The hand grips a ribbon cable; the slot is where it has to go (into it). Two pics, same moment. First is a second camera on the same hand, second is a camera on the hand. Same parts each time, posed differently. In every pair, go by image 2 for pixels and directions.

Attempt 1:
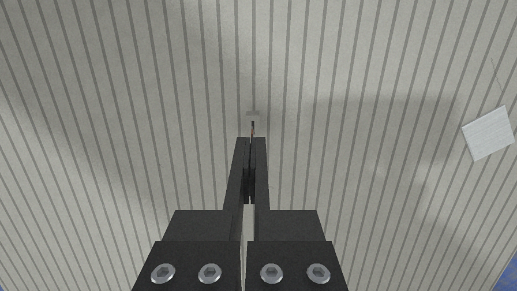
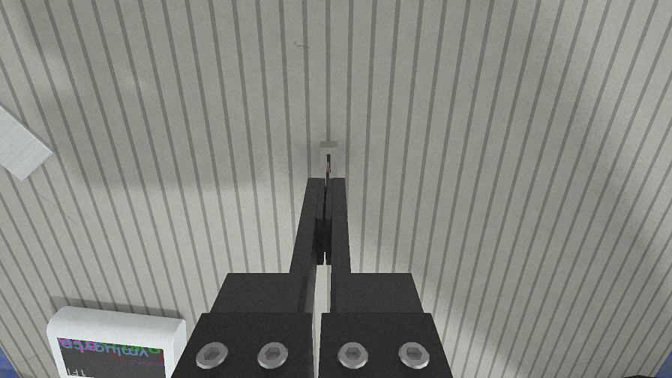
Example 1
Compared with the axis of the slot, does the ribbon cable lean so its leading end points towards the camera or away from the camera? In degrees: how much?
0 degrees

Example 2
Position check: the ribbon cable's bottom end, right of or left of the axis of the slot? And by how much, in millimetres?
0.0 mm

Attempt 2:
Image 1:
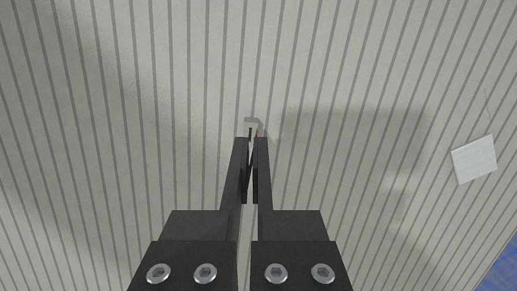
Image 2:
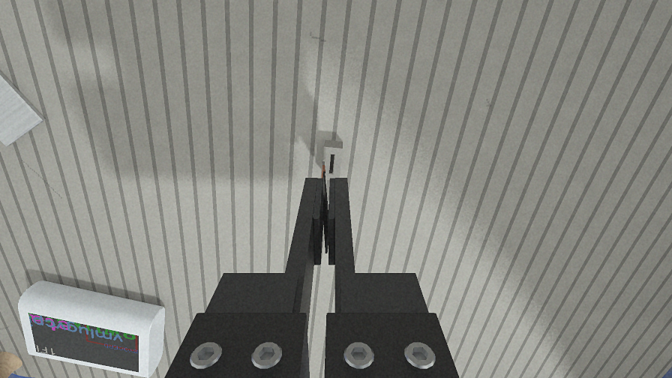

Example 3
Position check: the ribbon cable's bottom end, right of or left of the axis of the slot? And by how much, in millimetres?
3.2 mm left

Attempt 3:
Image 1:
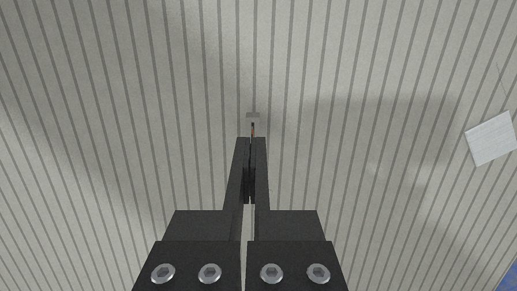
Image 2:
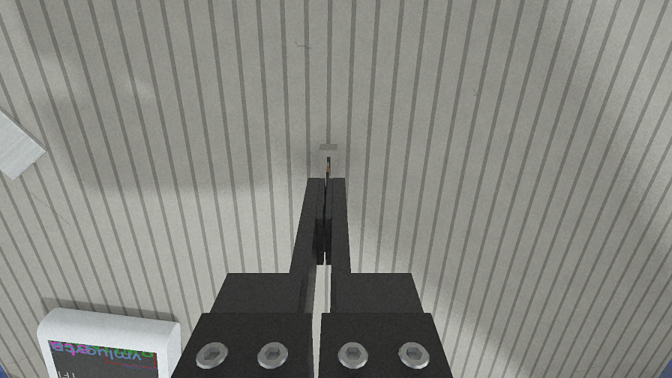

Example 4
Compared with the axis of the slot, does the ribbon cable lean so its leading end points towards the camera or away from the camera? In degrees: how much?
0 degrees

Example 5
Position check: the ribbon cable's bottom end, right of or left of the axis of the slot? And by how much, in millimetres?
0.0 mm

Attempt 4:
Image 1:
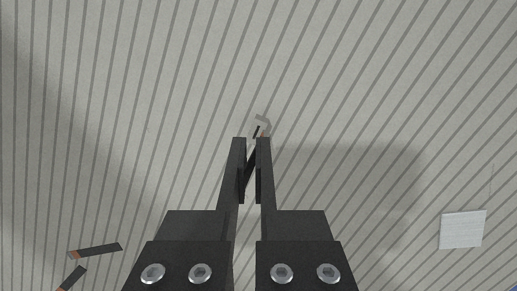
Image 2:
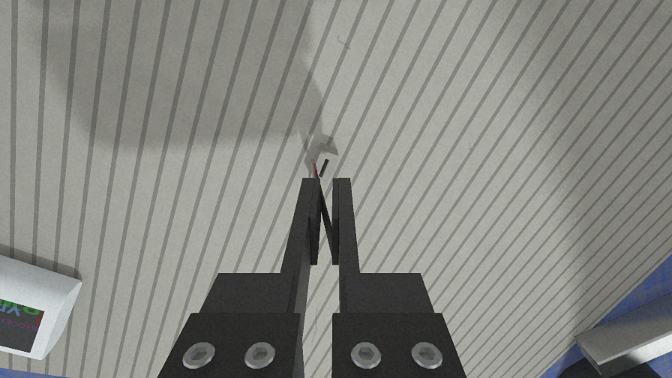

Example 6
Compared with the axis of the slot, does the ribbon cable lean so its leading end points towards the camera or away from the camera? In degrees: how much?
2 degrees towards

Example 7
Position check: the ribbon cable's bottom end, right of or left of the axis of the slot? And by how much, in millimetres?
4.1 mm left

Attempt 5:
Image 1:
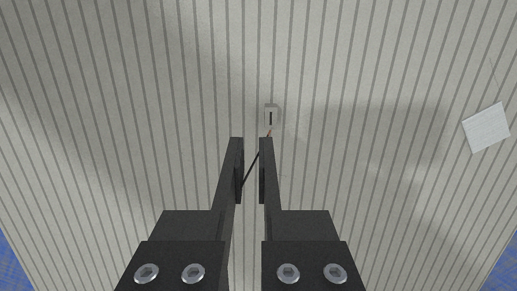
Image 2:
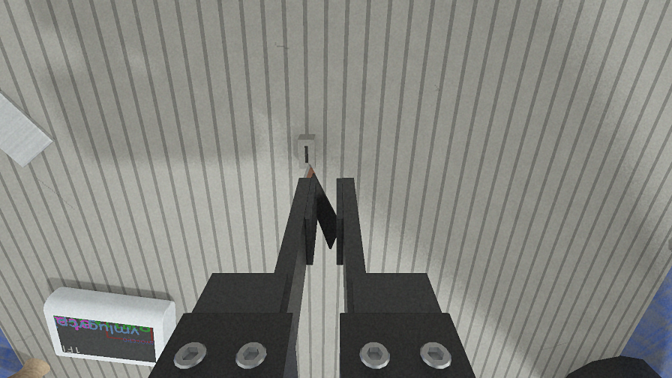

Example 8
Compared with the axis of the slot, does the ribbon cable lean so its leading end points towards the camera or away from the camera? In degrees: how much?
5 degrees away

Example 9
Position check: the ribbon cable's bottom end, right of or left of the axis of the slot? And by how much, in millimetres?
1.7 mm right
